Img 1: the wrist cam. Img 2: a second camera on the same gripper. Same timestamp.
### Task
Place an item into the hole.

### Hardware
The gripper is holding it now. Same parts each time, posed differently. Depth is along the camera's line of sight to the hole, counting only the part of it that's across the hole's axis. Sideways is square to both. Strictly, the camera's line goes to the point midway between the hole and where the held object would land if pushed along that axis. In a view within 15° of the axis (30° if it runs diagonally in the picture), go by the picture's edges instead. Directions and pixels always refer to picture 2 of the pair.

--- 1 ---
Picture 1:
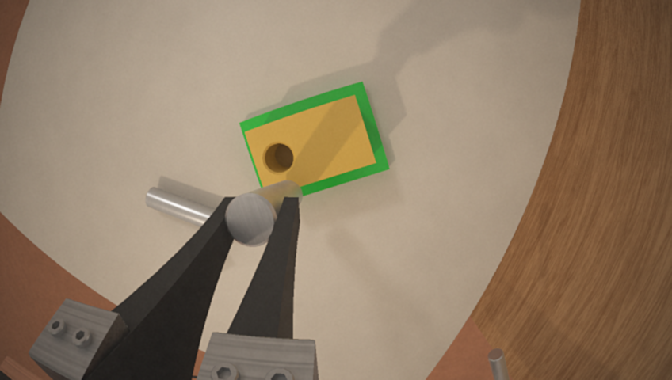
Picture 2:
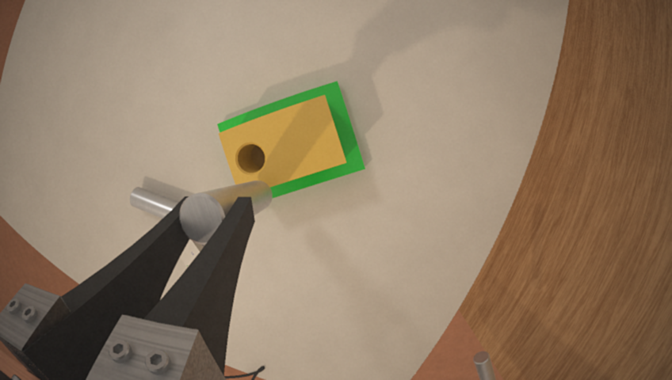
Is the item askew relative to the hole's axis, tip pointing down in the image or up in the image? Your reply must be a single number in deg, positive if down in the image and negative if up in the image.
5
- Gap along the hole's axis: 11.5 mm

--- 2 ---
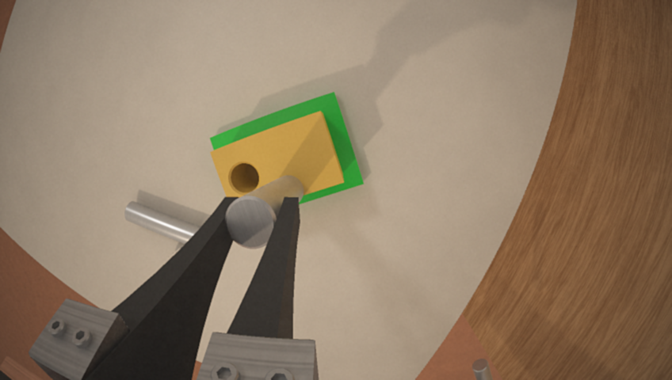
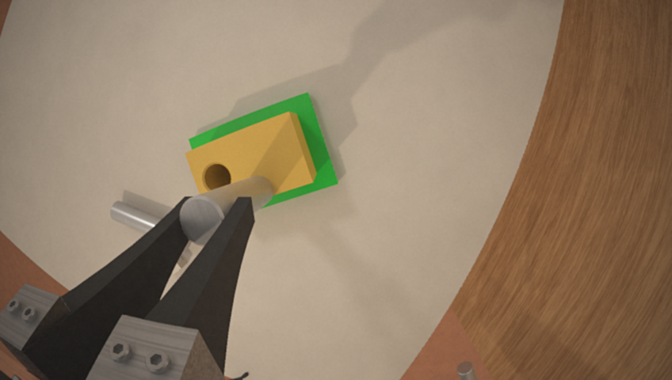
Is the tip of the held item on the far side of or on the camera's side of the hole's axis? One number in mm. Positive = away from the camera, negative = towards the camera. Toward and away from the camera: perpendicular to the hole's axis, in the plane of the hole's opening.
-22.0
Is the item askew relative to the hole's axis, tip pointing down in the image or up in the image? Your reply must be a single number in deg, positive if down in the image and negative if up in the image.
4
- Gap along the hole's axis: 1.2 mm

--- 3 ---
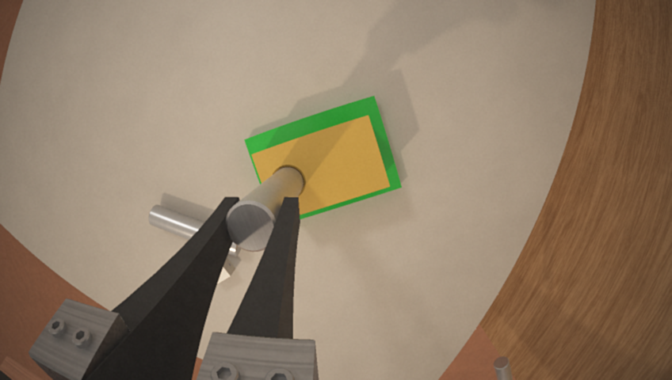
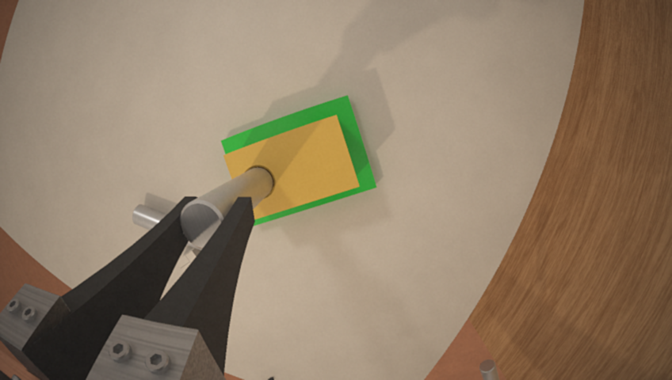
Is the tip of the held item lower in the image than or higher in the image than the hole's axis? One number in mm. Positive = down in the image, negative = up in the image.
0.1
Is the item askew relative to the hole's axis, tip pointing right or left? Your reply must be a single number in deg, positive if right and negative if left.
0
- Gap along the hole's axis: 0.2 mm

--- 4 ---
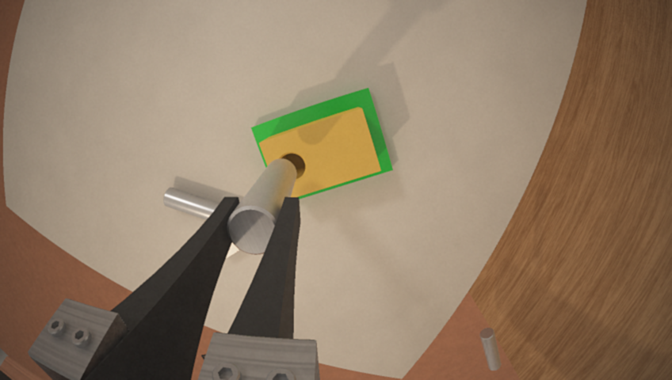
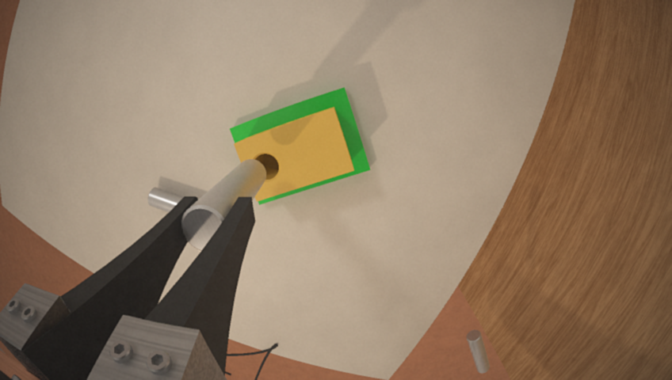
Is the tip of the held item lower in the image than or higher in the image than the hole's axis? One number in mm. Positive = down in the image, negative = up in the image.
-2.3
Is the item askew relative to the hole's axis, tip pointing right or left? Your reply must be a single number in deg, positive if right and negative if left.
-3
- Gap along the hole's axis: 28.2 mm

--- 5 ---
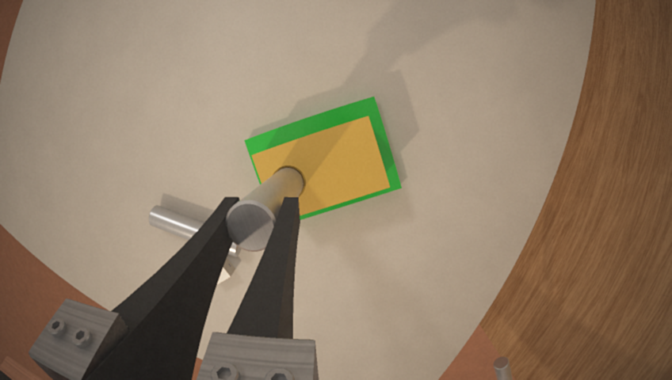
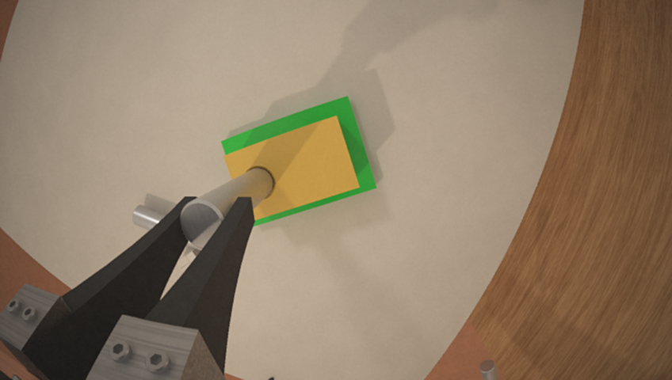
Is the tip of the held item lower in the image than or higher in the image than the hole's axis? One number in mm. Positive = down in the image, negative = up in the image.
0.0
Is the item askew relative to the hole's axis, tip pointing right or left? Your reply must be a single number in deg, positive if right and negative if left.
0
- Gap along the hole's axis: 0.2 mm
